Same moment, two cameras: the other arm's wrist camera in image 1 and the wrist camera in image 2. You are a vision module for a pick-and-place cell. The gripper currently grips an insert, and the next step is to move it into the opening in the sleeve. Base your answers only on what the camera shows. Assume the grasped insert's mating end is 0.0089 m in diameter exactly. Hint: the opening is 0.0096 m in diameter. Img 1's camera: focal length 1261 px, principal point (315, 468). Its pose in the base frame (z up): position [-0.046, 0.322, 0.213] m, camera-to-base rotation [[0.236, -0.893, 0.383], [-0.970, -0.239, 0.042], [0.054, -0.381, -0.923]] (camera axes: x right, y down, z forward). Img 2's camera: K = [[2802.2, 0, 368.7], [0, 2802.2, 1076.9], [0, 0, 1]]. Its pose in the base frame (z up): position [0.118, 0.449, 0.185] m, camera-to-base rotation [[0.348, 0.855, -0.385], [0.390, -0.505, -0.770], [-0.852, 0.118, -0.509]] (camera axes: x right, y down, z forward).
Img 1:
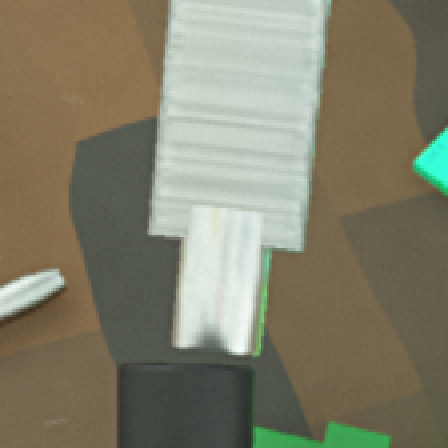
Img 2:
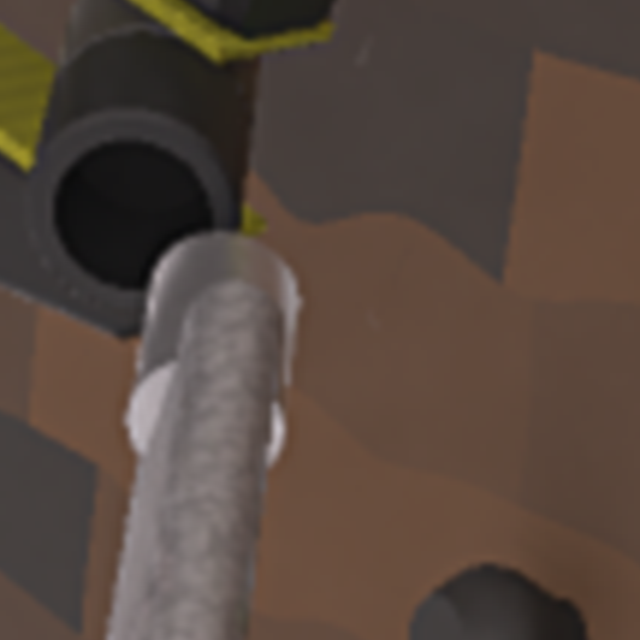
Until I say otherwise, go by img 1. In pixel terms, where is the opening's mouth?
(186, 364)
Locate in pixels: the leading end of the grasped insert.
(215, 351)
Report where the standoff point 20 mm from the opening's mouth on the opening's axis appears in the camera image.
(189, 148)
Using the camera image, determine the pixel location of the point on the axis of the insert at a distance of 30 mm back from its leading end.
(246, 42)
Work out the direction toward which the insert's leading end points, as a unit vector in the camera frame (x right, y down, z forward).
[-0.11, 0.99, 0.10]
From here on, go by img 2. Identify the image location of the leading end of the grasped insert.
(225, 294)
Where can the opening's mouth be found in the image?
(132, 216)
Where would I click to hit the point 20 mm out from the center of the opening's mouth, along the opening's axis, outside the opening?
(102, 384)
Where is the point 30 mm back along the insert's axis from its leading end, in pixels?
(178, 605)
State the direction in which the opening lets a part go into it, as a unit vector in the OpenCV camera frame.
[0.02, -0.68, 0.73]
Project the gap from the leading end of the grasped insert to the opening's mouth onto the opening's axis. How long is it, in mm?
1.3 mm
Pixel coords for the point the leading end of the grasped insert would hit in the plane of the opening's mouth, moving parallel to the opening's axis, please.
(226, 284)
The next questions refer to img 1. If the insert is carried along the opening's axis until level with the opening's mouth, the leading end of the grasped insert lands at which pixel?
(215, 364)
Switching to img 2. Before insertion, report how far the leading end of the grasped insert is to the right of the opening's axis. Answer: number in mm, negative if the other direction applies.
6.1
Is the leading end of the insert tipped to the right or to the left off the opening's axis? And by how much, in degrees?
Right, 1°
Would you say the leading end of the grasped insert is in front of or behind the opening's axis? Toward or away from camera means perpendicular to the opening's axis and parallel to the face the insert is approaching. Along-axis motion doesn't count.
Behind
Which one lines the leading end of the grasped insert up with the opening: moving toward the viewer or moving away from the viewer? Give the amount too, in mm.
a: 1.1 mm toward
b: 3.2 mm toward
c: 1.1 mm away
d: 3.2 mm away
b
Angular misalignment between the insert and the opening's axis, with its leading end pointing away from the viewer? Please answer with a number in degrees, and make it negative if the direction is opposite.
-5
